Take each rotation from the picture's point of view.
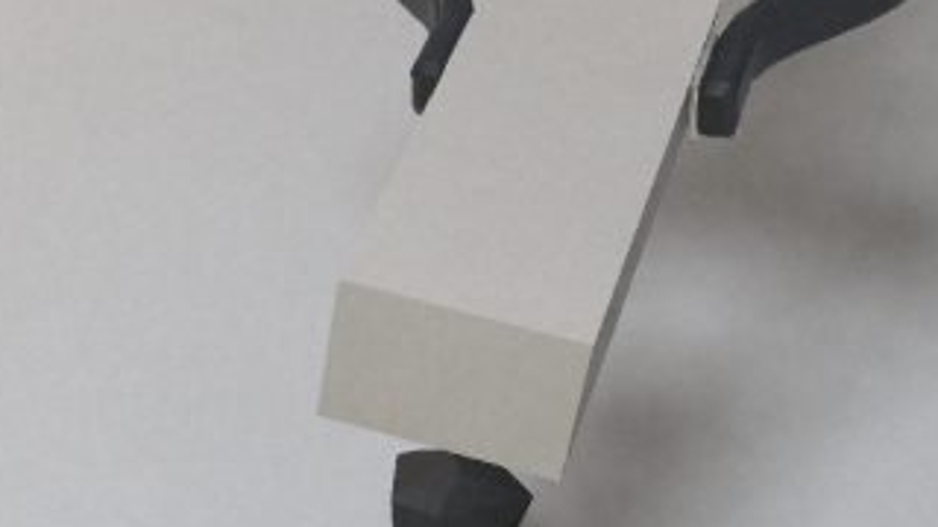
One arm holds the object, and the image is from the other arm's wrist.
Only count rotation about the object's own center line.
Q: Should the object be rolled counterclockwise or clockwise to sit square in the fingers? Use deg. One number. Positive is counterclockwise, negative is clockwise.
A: 11.0
